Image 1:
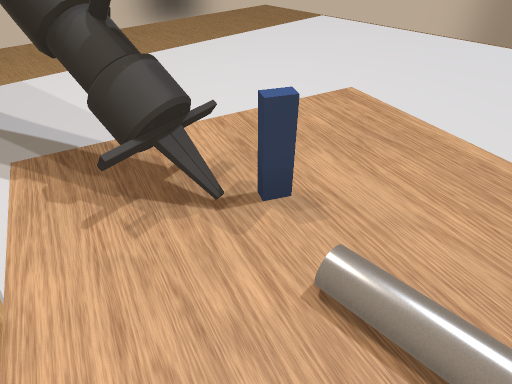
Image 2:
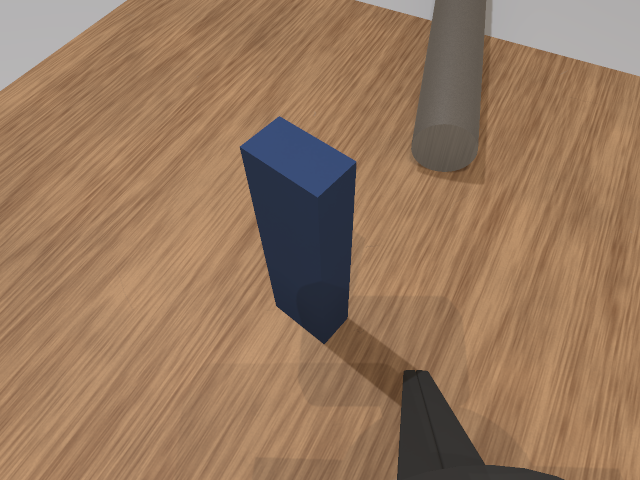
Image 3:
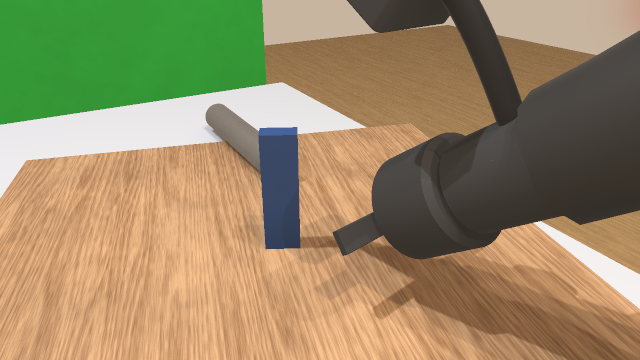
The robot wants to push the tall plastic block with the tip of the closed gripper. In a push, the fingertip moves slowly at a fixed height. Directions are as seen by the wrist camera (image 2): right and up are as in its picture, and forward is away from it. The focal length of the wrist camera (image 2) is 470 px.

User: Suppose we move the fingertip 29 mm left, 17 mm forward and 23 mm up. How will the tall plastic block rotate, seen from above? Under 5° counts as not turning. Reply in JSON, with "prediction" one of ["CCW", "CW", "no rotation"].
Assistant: {"prediction": "CCW"}
